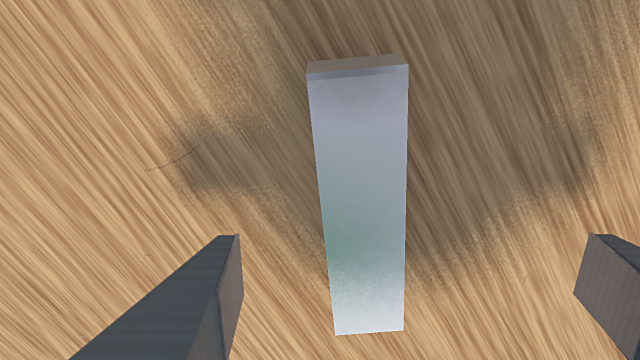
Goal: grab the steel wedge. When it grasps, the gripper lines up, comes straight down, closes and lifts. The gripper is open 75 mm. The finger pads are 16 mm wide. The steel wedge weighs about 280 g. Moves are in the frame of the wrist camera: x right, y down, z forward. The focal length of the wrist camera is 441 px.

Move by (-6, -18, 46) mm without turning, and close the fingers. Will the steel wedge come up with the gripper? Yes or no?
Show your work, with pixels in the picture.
Open fingertips: (247, 182) and (478, 182)
Their height above the table: 9 mm
Way in: clear.
The fingers overlap it by 8 mm from their tips.
Width at the pads: 27 mm
Once gripped, the pads press on it head-on.
Weight: about 280 g
Center of mass: (360, 184), 2 mm horizontally from the middle of where it's gripped
The pads can hold that.
Answer: Yes

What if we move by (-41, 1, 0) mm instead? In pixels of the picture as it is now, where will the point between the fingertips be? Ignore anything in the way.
(225, 269)

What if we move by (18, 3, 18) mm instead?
(464, 262)

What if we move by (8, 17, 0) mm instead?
(449, 339)

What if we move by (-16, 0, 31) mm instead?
(335, 243)
